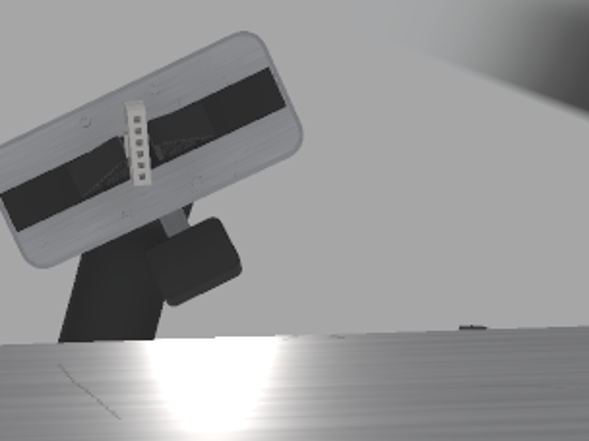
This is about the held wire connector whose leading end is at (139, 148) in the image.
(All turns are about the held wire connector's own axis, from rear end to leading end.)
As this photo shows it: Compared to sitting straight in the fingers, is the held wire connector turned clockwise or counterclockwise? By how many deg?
clockwise, 19.5°

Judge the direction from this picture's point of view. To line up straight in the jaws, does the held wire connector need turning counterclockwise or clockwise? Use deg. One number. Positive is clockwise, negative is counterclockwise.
-19.5

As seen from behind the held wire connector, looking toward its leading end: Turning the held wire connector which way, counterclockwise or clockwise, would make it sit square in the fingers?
clockwise
